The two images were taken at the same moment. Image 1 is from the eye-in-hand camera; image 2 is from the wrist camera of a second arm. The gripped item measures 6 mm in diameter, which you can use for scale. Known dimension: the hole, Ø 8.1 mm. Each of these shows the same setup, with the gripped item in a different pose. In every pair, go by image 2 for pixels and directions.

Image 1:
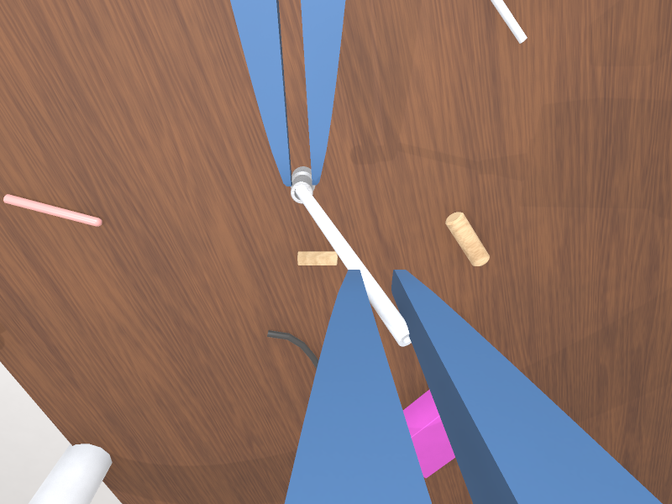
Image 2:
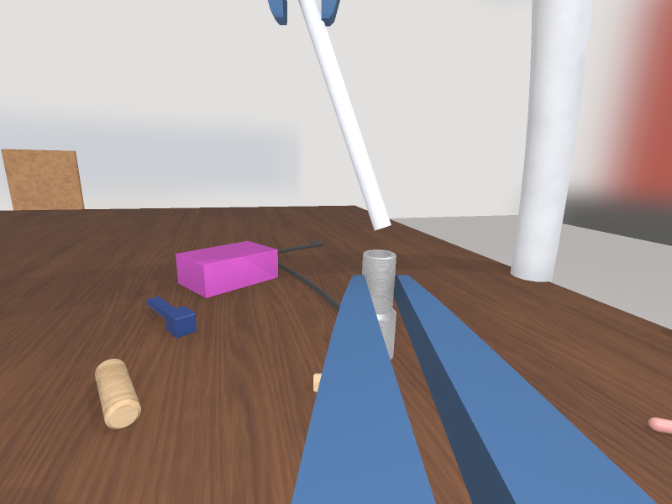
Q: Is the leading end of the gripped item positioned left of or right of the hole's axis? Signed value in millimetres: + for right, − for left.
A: 0.6

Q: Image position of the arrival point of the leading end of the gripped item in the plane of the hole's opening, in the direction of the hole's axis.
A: [381, 256]

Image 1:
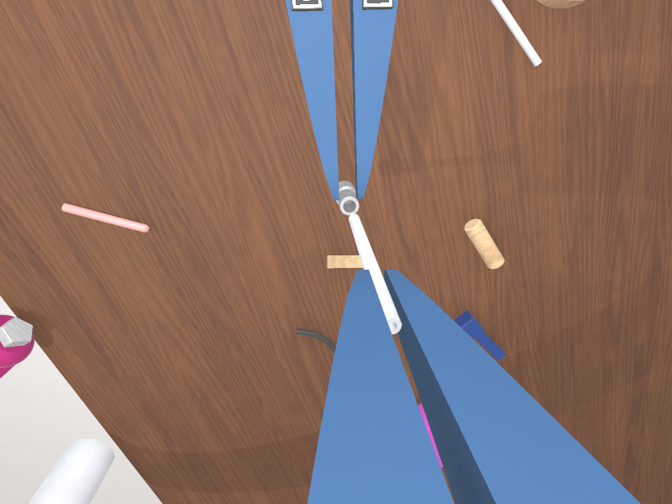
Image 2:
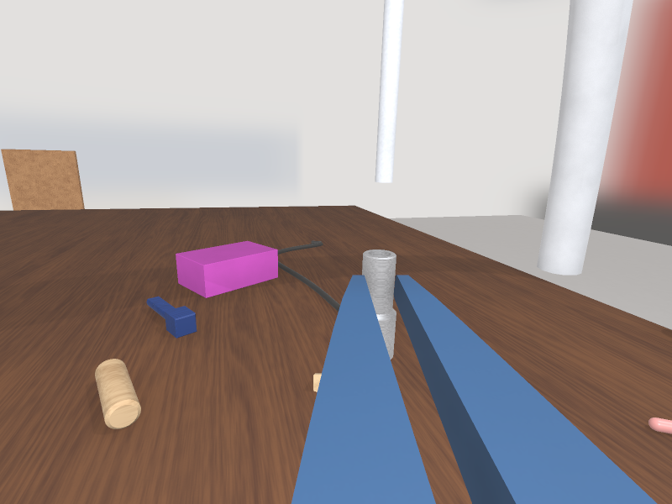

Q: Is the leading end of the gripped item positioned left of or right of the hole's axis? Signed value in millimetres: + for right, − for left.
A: 0.0

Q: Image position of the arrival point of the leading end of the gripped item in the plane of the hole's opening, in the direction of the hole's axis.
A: [379, 253]

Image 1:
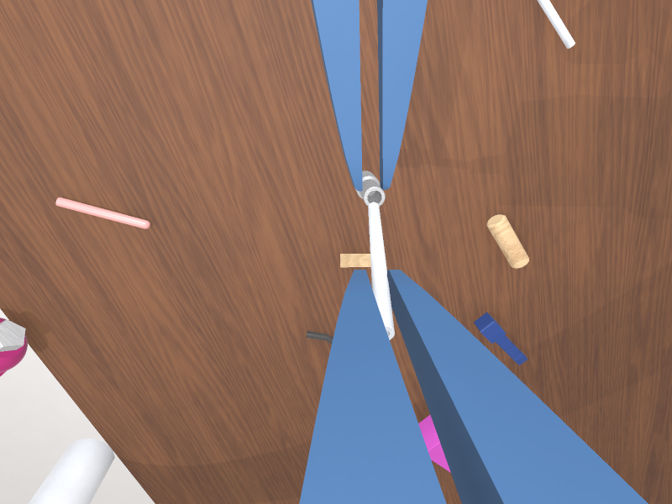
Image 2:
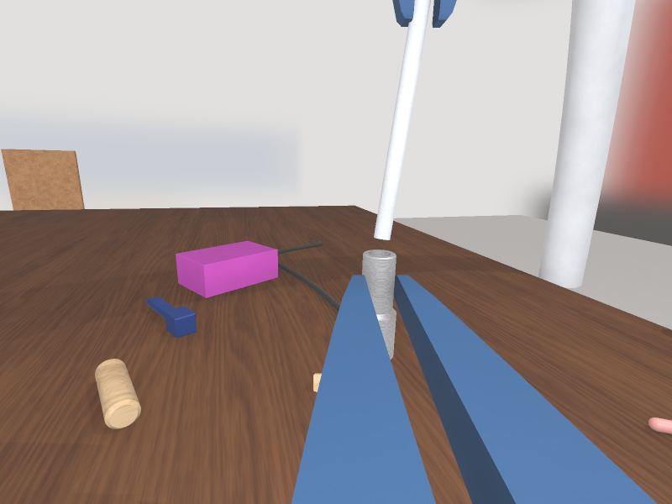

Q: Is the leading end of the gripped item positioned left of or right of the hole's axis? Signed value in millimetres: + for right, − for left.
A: 0.5

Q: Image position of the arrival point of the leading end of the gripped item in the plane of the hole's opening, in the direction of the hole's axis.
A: [381, 250]

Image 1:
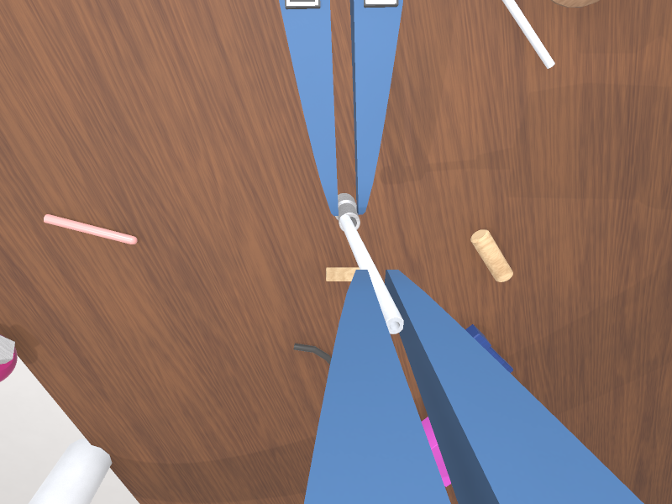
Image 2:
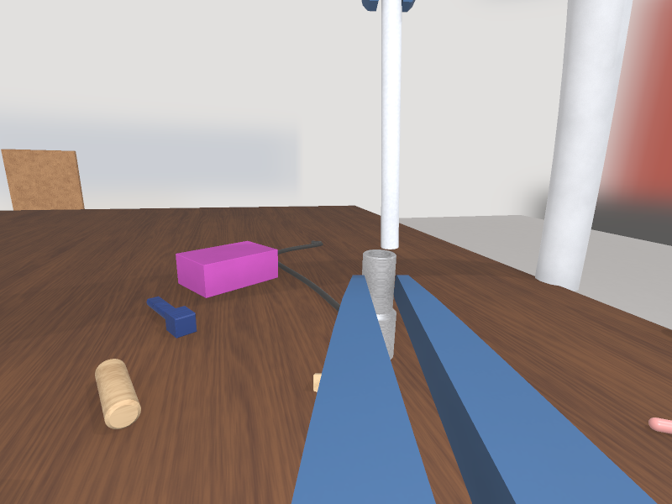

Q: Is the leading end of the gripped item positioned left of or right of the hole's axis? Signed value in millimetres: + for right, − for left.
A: 3.4

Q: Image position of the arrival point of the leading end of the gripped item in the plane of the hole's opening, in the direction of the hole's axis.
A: [389, 256]

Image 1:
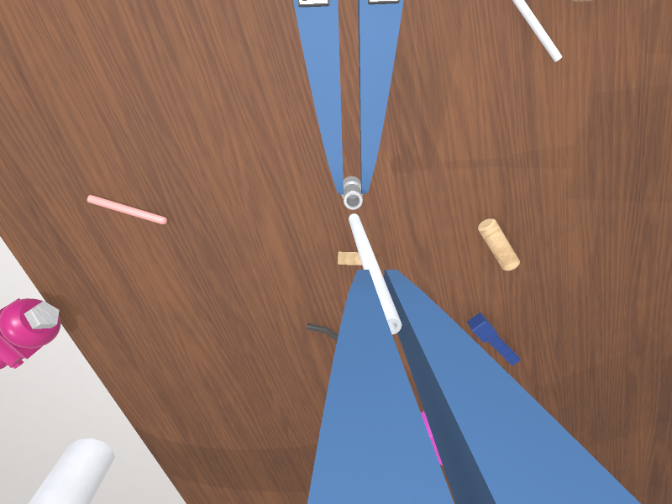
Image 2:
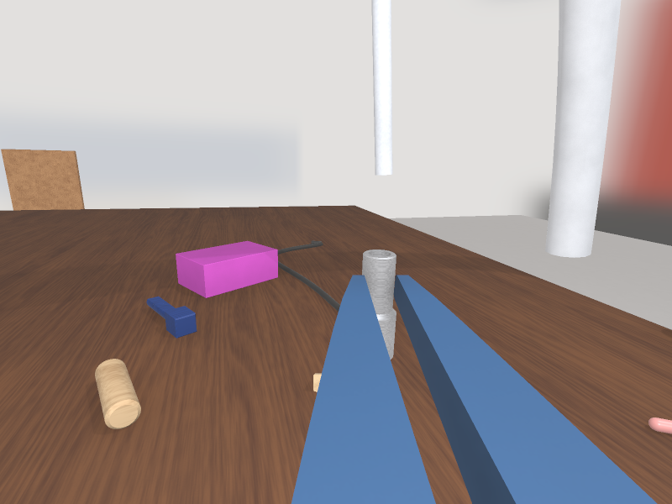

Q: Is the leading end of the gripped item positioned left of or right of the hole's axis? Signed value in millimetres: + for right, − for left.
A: -0.1

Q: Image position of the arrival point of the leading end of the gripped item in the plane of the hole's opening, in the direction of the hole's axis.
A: [379, 251]
